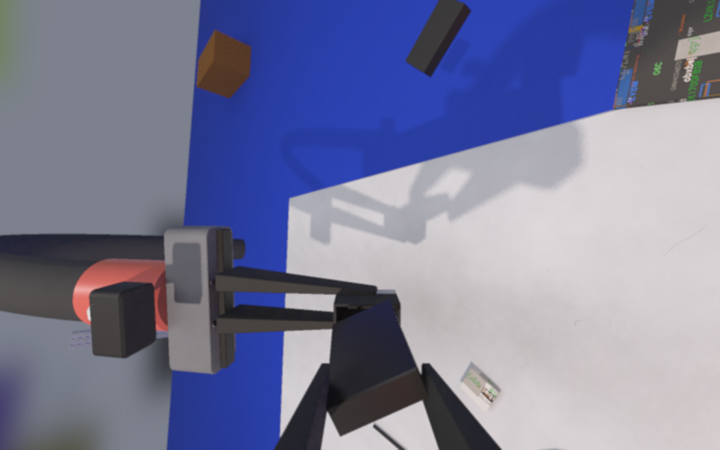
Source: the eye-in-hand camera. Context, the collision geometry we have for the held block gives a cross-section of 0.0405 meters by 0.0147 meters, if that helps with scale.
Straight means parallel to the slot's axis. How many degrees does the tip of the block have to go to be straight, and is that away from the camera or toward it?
3°, away from the camera

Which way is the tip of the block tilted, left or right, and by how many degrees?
Left, 3 degrees

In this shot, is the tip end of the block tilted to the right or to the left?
It's tilted to the left.

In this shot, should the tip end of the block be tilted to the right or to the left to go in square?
It should be tilted to the right.

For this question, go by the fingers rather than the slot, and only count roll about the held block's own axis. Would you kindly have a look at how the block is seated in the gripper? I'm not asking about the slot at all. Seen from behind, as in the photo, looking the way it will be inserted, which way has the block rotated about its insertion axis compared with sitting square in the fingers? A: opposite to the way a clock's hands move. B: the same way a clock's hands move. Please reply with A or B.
A

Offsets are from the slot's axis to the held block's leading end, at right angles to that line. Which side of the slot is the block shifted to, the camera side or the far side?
The camera side, 2.1 mm.

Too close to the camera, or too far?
Too close.

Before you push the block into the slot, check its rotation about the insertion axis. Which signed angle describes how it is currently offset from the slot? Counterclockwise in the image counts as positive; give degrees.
+24°

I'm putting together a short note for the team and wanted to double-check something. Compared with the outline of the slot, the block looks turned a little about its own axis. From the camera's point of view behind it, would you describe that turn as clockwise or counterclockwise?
Counterclockwise

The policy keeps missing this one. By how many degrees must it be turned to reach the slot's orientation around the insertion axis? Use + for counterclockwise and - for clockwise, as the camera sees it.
-24°

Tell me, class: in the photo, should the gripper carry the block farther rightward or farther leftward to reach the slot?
It should carry it farther rightward.

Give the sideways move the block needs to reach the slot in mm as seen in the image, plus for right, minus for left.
+1.4 mm
